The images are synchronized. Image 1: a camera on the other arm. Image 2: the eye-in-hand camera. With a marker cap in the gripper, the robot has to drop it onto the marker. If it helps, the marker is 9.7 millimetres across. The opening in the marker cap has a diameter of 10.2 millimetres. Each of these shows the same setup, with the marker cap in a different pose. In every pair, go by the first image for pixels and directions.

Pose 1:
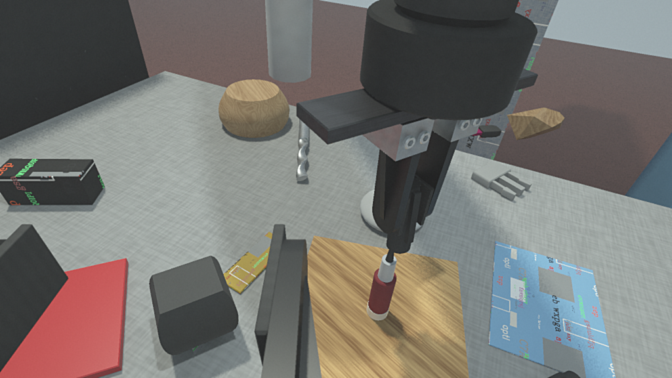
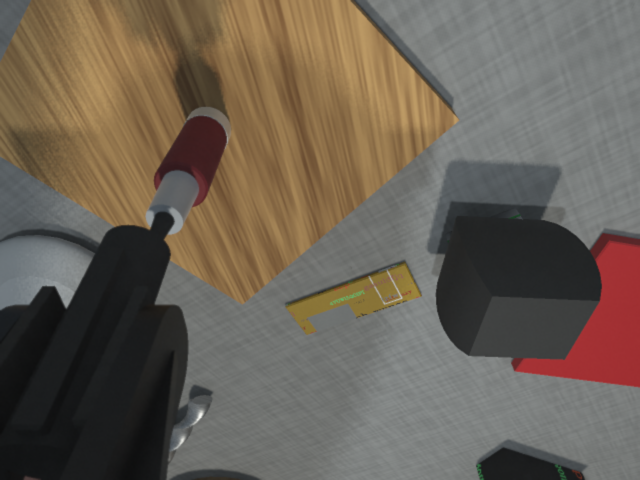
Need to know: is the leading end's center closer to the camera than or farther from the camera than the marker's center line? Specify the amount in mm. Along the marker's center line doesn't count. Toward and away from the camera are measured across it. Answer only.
2 mm closer
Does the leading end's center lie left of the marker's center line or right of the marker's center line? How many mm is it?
3 mm right
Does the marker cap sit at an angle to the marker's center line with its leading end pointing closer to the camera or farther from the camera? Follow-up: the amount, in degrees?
4° closer

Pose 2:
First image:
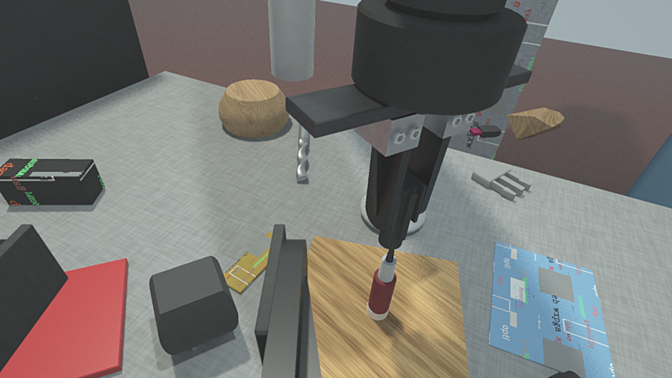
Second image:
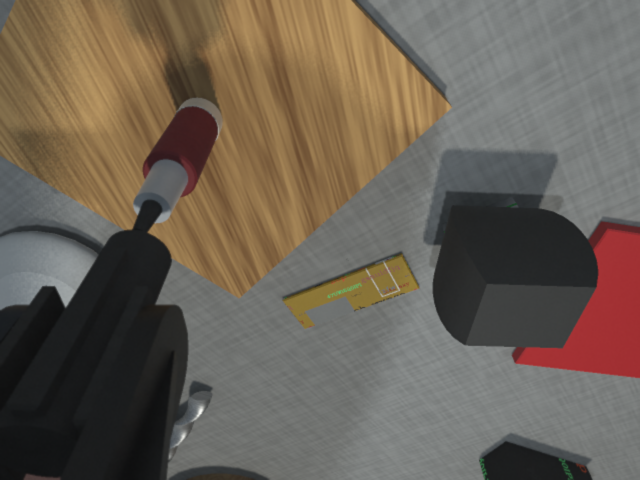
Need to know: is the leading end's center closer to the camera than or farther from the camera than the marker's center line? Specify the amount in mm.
1 mm closer
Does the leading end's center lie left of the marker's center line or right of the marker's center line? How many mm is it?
2 mm left
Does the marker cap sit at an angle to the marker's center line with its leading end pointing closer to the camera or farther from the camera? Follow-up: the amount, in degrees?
0°

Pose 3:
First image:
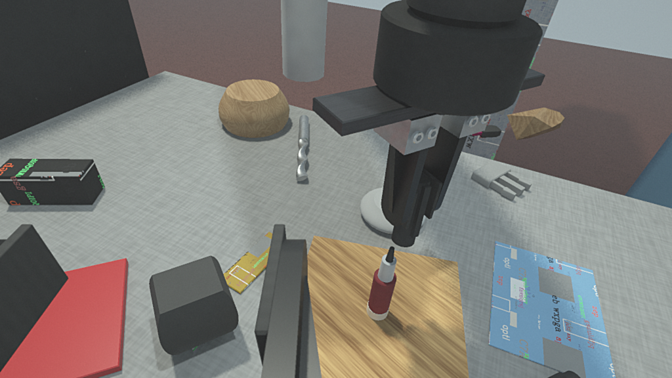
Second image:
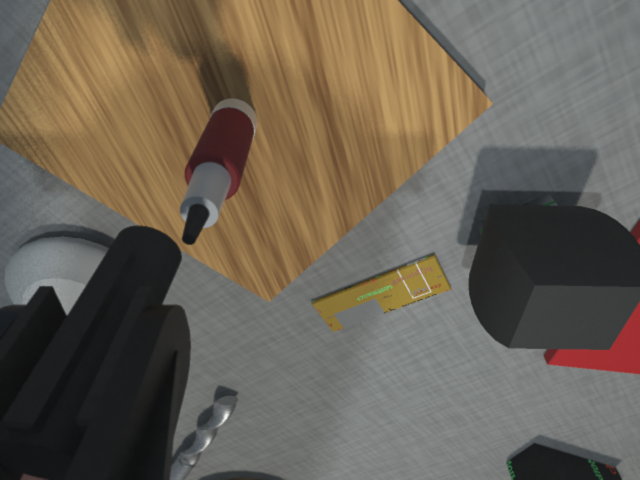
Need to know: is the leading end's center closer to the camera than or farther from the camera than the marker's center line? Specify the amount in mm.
6 mm farther
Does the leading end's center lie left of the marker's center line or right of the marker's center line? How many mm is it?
5 mm right
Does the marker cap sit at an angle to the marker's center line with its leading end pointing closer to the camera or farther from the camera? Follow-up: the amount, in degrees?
7° closer

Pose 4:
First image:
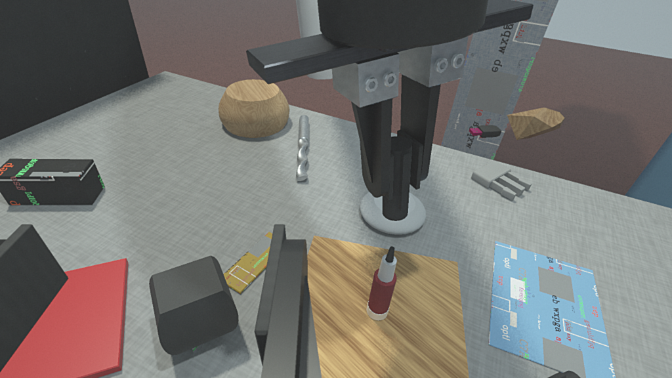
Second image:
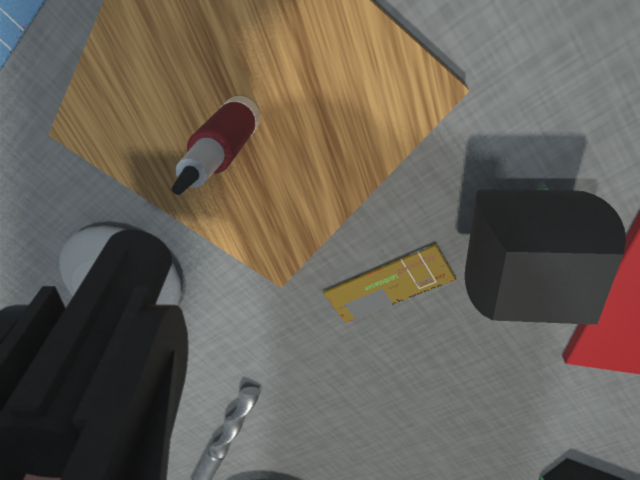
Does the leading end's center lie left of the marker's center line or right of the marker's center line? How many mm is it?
3 mm left

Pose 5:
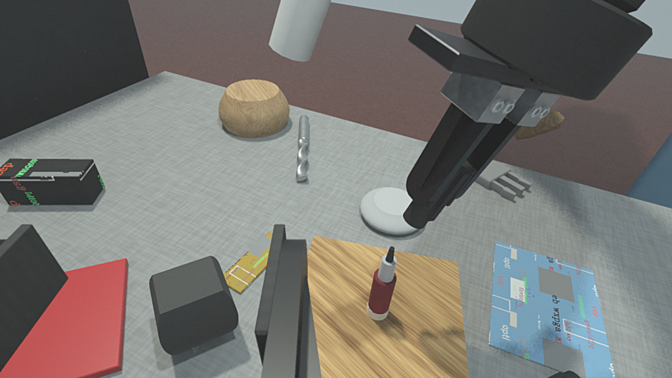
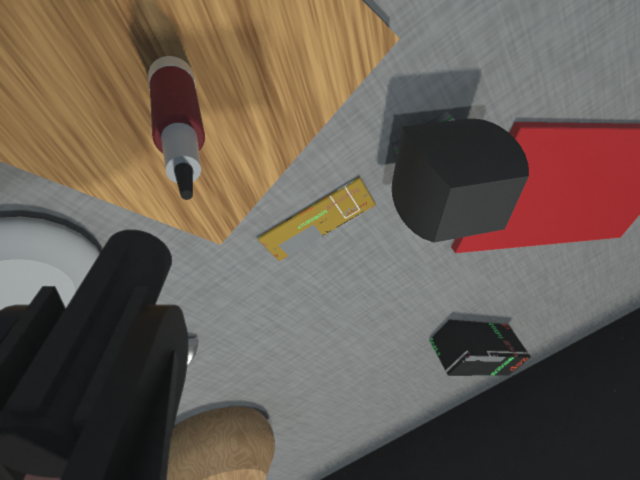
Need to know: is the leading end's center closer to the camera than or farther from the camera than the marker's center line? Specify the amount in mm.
8 mm farther
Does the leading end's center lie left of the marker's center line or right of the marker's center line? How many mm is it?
8 mm right
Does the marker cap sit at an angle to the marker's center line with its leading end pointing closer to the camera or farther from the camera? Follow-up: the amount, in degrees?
7° closer

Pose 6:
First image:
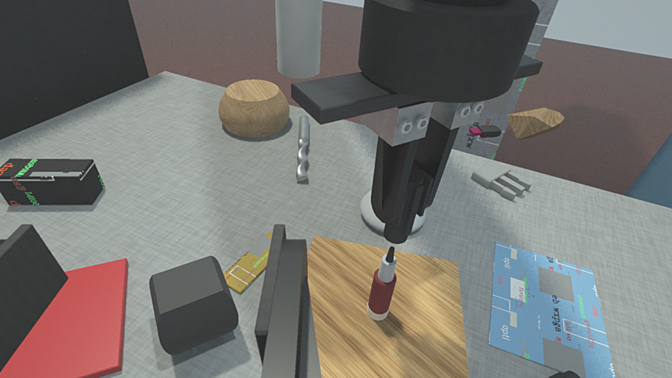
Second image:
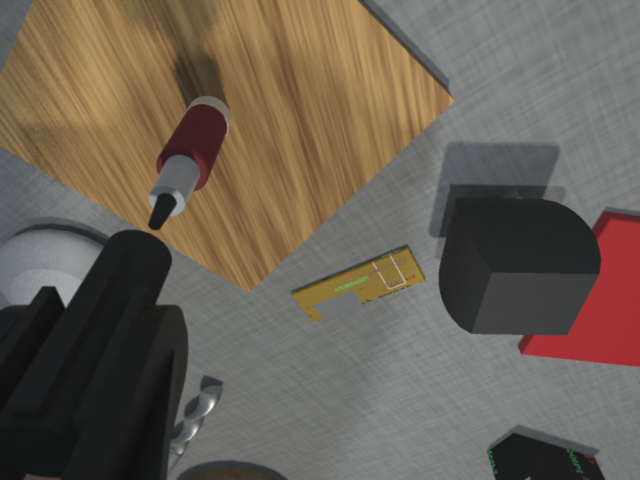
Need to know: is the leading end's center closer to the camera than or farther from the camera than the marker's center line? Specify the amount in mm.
0 mm
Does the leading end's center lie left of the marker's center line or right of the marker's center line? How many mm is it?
0 mm
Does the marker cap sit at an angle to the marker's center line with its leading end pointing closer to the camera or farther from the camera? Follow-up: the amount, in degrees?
0°
